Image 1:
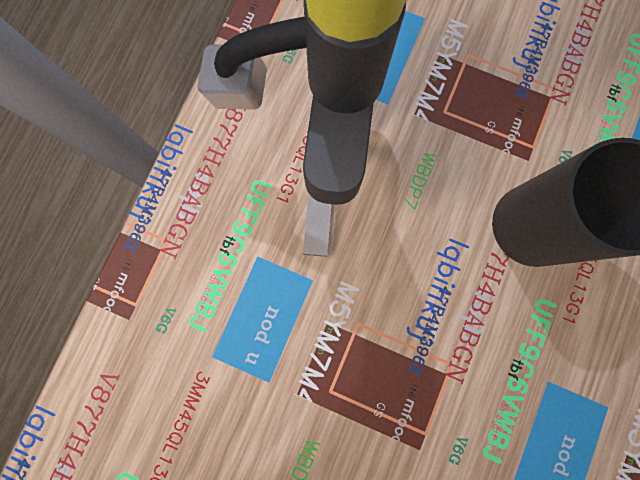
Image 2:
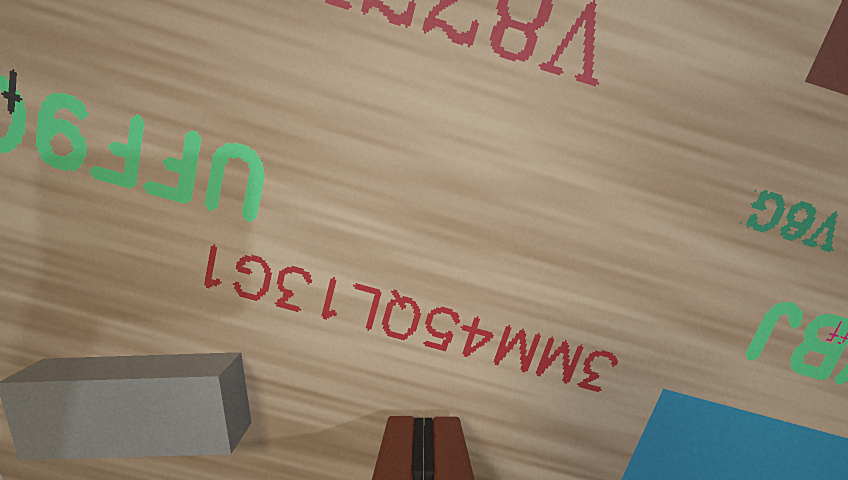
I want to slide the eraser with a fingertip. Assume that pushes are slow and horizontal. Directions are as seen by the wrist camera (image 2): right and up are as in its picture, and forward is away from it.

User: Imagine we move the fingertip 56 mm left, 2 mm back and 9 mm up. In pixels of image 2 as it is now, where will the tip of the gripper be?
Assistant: (195, 399)

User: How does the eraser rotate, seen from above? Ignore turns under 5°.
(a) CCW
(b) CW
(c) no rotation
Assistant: c
